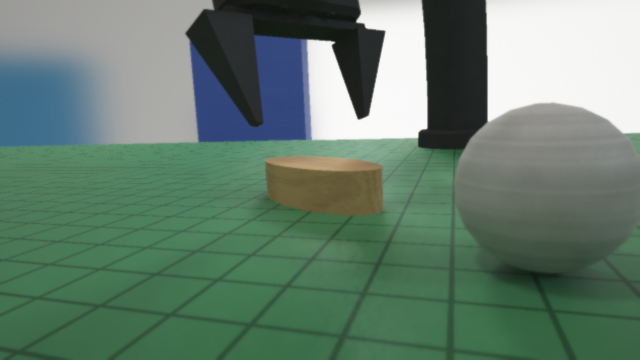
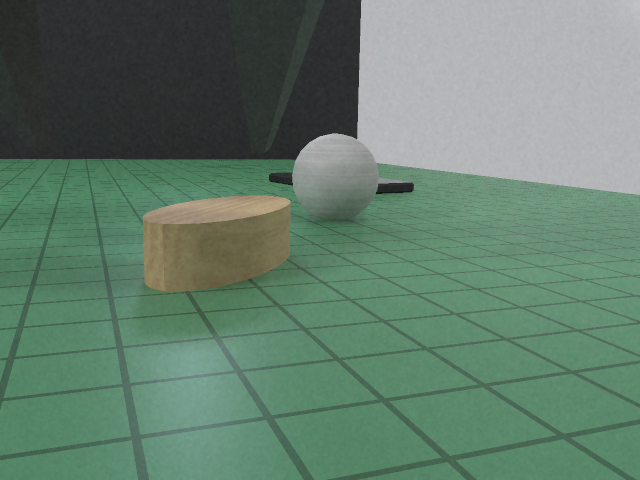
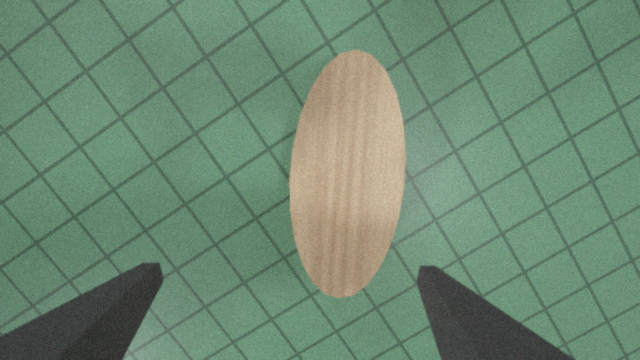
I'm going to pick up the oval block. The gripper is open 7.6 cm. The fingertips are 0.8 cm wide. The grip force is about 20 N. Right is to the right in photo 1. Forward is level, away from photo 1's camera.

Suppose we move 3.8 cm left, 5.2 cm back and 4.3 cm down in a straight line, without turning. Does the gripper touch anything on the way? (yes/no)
yes
